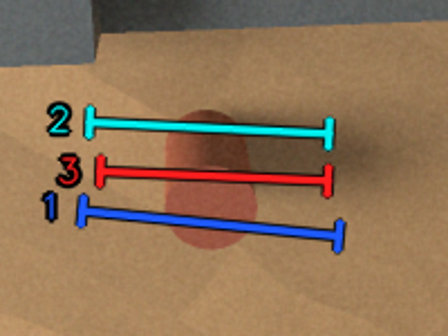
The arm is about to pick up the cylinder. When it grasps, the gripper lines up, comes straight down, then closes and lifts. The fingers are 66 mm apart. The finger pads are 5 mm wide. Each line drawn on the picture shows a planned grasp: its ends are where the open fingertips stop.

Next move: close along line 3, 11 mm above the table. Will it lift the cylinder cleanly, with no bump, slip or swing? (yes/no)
yes
